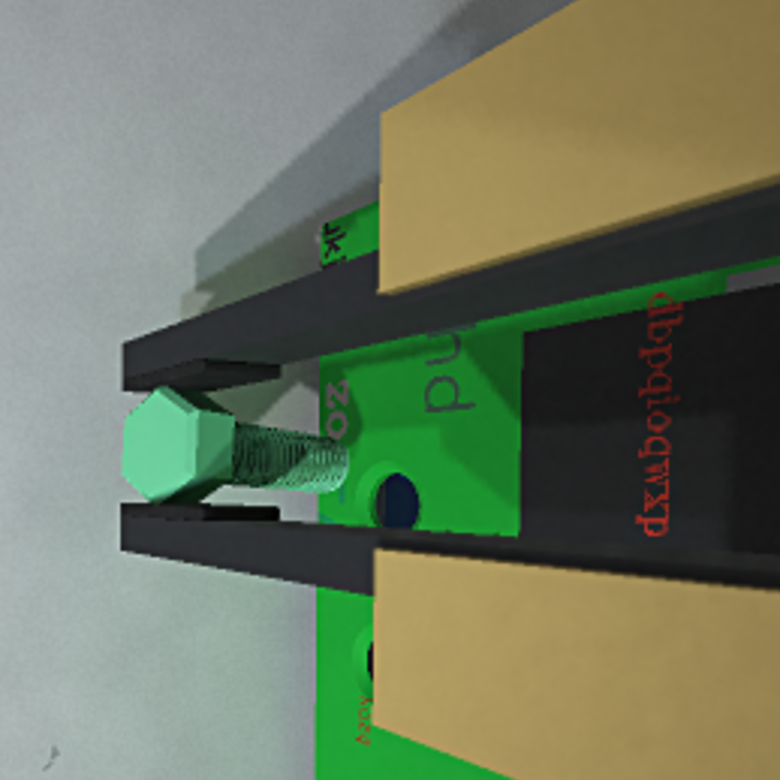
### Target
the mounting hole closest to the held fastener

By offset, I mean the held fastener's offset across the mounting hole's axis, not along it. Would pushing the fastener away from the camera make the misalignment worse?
Yes
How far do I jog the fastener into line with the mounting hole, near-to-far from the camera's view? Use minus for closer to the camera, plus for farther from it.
-5 mm
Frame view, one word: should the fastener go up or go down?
down
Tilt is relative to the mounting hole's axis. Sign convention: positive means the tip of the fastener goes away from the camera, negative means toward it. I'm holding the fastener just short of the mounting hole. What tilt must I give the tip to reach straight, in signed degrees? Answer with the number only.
-12
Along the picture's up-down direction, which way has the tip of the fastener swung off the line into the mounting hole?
Downward
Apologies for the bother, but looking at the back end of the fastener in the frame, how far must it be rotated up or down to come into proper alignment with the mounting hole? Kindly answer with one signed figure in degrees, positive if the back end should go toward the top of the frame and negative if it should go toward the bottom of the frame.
-3°
